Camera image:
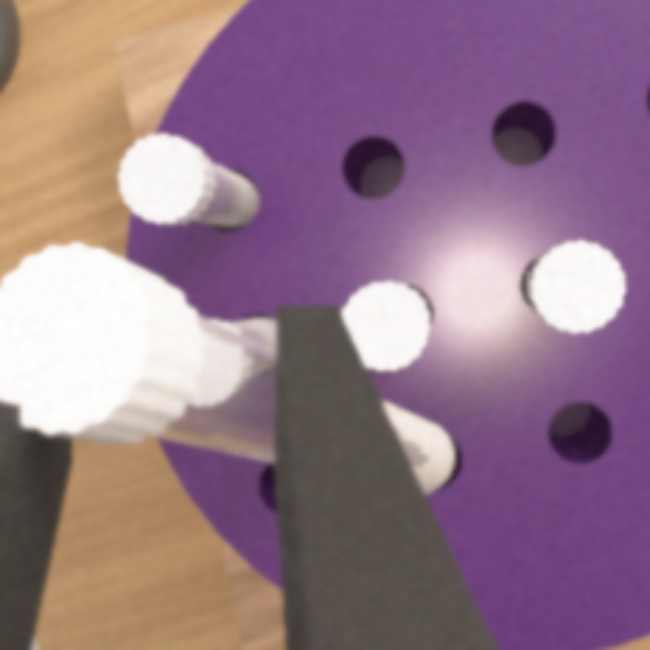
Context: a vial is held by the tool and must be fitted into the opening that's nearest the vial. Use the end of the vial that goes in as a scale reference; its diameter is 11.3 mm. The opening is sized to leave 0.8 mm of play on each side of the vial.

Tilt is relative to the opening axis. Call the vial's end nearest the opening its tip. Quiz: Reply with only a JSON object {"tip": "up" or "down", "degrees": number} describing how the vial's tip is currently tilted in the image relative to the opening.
{"tip": "down", "degrees": 12}
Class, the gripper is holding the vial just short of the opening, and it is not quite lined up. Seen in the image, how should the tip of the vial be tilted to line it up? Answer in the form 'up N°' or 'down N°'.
up 12°
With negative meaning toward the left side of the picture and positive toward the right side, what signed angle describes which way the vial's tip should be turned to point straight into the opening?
-12°
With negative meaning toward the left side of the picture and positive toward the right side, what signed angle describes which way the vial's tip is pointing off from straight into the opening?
+12°
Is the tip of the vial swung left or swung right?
It's swung right.
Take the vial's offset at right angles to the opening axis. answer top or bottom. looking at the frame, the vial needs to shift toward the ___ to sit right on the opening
bottom
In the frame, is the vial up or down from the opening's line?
It's up from the line in the frame.
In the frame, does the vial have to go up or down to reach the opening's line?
It has to go down in the frame.
